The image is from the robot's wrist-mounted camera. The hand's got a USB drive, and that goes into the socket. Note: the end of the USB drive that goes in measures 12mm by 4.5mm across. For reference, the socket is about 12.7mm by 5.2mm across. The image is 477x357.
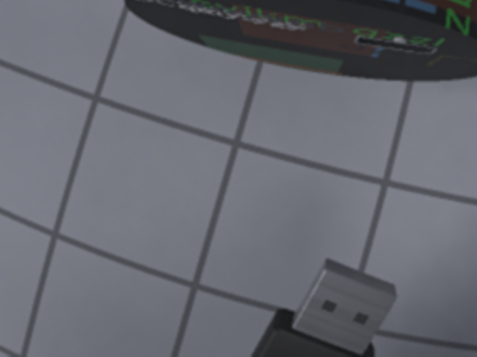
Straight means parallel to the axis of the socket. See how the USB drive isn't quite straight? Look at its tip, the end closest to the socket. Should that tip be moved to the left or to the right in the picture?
Left
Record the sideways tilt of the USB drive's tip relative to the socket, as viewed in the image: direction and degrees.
Right, 17°
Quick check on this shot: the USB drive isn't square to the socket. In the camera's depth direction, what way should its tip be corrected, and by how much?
Away from the camera, 13°
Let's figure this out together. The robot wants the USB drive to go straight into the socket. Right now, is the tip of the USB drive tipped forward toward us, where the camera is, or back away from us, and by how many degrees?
Forward toward us, 13 degrees.
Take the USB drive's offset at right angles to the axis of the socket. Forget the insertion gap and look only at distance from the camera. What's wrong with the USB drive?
Too close to the camera.
